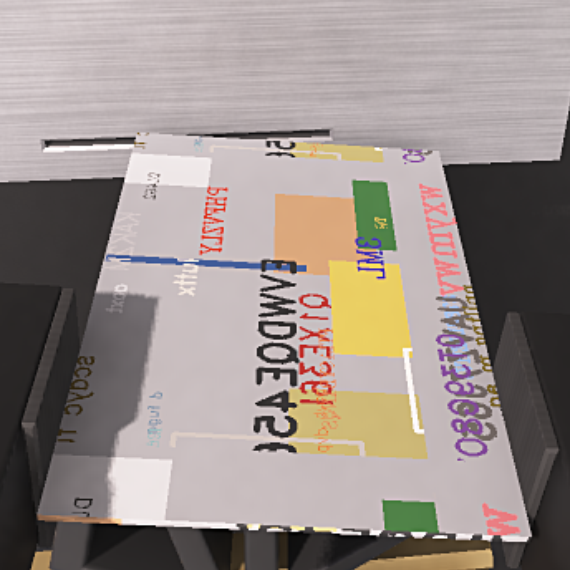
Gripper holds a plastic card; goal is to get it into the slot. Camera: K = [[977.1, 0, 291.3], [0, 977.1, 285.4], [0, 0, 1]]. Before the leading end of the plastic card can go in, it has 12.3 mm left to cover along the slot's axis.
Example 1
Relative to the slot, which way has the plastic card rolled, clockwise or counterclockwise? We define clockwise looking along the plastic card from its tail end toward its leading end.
clockwise
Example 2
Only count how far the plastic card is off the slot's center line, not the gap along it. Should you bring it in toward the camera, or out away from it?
Out away from it
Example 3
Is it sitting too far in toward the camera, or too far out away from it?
Too far in toward the camera
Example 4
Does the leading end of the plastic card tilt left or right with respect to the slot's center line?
right
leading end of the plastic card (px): (288, 143)
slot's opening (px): (188, 140)
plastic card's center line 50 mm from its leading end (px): (287, 320)
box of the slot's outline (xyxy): [48, 131, 325, 148]
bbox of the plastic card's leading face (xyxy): [145, 132, 431, 154]
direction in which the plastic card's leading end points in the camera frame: [0.00, -0.61, 0.80]
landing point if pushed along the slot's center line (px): (284, 111)
